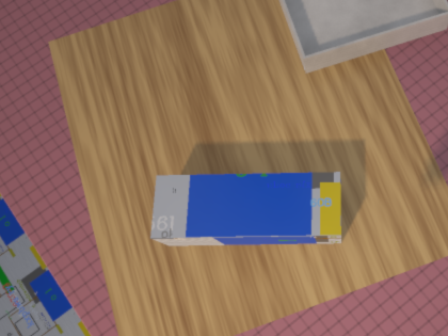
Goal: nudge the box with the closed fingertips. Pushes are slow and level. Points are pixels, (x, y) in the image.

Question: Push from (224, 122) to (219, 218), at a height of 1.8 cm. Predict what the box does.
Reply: It slides, and turns counterclockwise by about 30° (seen from above).
